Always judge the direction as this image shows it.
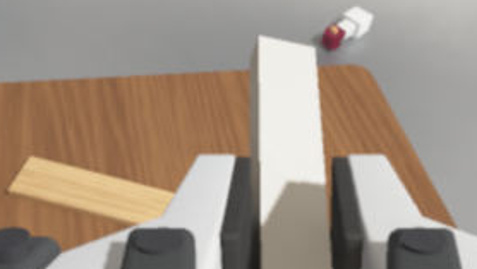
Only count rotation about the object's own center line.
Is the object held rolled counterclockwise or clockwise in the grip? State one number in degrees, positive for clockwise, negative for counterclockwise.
18.5
